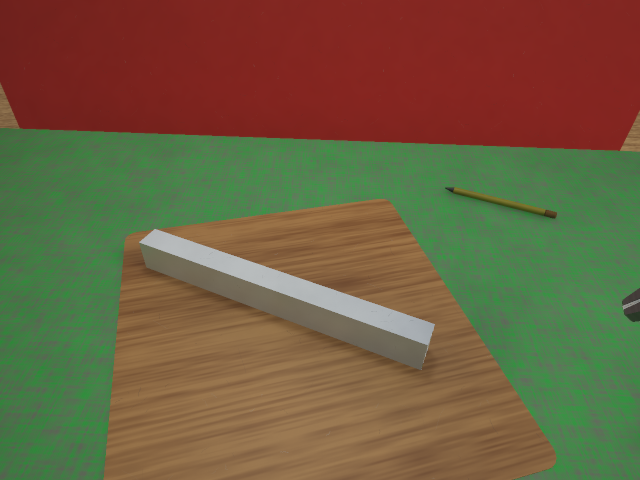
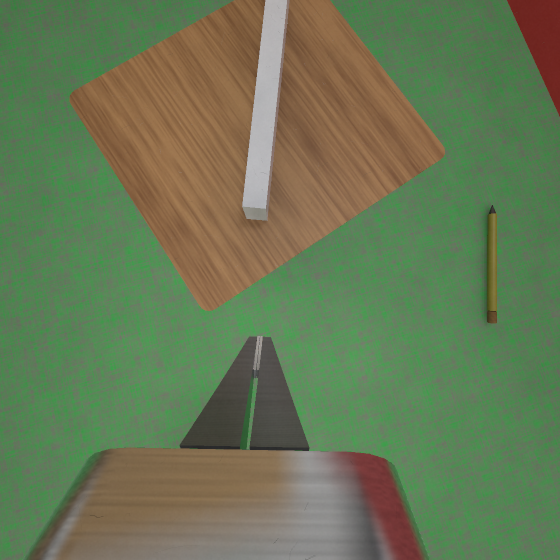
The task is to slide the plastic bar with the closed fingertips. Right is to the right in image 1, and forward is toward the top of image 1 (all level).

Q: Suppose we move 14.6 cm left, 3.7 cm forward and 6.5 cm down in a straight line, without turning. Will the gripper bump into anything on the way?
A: Yes.
